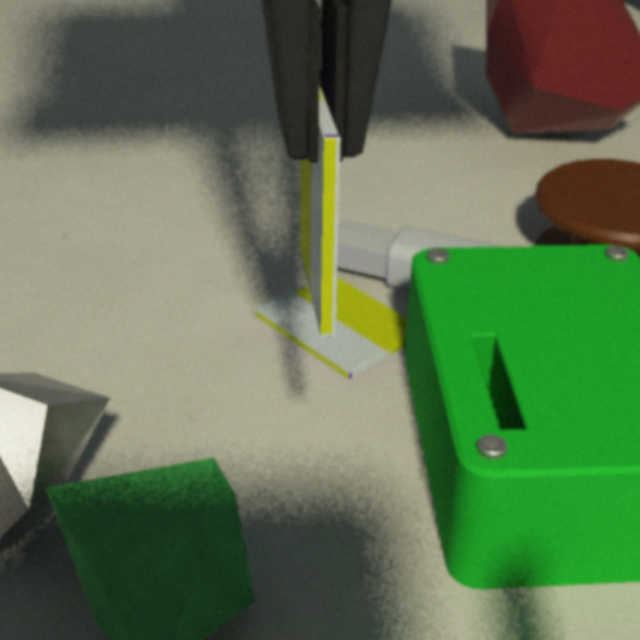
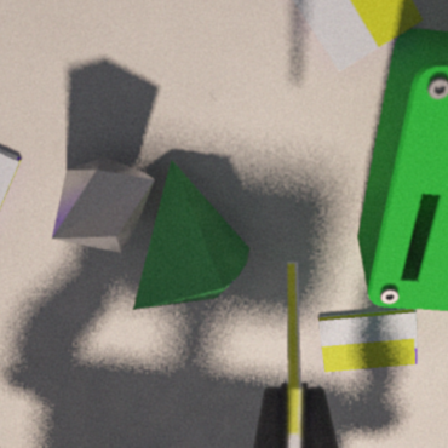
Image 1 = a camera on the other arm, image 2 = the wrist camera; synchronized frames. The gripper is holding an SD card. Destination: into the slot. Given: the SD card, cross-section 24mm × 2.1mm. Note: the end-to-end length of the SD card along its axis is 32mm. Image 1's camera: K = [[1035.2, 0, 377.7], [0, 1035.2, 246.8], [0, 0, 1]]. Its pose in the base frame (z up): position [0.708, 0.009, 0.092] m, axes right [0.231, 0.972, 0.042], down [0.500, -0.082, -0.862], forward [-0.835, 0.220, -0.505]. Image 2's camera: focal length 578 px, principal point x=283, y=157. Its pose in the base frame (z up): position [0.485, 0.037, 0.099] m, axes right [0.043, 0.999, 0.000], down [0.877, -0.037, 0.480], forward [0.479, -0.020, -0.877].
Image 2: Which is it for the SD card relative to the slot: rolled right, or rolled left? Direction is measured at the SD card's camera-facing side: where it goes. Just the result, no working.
Left
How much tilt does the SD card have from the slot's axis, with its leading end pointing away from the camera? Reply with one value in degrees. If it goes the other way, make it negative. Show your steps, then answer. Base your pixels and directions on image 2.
If it were straight, the SD card would be seen about 43° from end-on
It's seen about 43° from end-on
Its back end leans 43 - 43 = 0°
Answer: 0
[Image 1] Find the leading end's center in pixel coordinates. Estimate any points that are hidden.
x=316, y=293
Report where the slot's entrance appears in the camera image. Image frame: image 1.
x=497, y=378
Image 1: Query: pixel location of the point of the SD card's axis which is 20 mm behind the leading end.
x=318, y=179
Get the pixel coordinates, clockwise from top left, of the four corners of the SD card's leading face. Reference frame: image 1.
x=300, y=255, x=312, y=254, x=335, y=337, x=320, y=338
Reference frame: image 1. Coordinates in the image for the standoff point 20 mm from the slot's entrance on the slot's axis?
x=509, y=281
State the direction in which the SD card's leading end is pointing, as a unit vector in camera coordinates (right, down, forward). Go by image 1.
[-0.04, 0.86, 0.51]
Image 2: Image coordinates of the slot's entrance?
x=420, y=239
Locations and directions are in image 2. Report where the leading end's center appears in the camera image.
x=292, y=304
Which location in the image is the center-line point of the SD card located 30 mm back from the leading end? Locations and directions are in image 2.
x=294, y=426
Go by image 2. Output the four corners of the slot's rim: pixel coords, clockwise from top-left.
x=422, y=194, x=440, y=195, x=418, y=280, x=401, y=279
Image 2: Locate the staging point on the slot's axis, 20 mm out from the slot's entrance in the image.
x=439, y=294
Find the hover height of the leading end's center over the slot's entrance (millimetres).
21.3 mm
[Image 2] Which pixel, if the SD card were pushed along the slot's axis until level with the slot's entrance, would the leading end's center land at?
x=290, y=244
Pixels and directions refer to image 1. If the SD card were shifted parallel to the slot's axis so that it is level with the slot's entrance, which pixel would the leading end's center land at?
x=315, y=401
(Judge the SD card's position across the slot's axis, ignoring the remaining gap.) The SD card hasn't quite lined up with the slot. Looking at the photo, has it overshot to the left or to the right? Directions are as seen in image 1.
It has overshot to the left.
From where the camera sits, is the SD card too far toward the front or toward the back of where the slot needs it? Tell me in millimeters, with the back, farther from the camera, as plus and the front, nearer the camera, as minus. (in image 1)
-10.0 mm
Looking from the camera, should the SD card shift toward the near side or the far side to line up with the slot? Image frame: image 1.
Far side
